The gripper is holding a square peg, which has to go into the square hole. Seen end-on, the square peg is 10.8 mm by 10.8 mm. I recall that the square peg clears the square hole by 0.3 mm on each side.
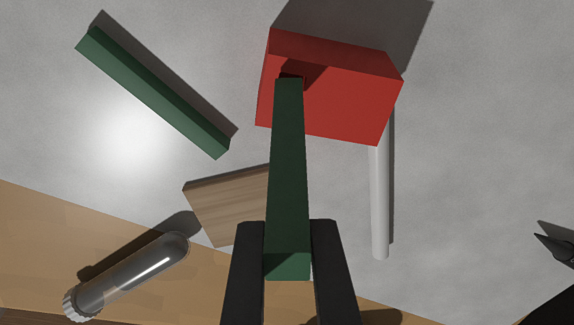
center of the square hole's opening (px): (290, 87)
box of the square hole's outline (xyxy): [274, 71, 307, 101]
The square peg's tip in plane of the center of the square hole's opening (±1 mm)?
no
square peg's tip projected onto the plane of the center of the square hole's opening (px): (288, 85)
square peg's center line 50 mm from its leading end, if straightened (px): (292, 164)
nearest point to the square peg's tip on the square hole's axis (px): (290, 91)
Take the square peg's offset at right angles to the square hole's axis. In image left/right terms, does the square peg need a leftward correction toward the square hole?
No
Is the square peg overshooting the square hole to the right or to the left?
left
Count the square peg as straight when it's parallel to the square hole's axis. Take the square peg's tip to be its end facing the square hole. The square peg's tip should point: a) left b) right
a
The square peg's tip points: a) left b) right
b
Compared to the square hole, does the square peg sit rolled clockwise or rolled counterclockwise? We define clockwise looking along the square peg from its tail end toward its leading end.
counterclockwise
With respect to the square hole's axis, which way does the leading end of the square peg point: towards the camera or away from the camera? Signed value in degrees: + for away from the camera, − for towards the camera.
-3.6
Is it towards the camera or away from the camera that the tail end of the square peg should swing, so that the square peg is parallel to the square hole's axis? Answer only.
towards
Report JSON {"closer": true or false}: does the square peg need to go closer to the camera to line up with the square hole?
{"closer": false}
